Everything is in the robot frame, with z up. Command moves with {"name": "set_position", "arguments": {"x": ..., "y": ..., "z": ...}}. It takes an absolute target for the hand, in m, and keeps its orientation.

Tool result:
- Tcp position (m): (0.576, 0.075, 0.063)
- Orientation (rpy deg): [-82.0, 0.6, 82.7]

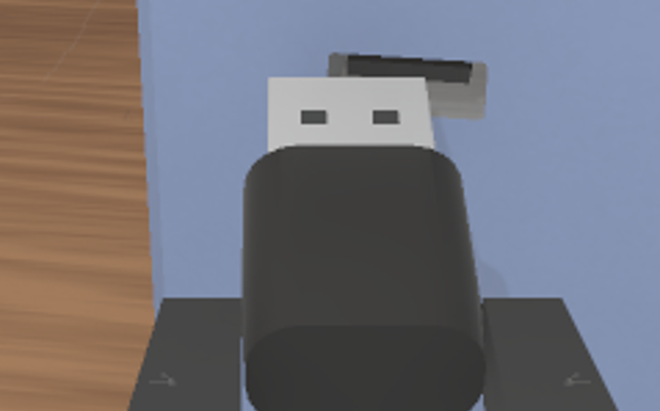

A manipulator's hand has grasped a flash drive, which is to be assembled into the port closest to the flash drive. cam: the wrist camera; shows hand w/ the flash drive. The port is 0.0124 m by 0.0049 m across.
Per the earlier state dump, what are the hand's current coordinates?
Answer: (0.576, 0.075, 0.063)
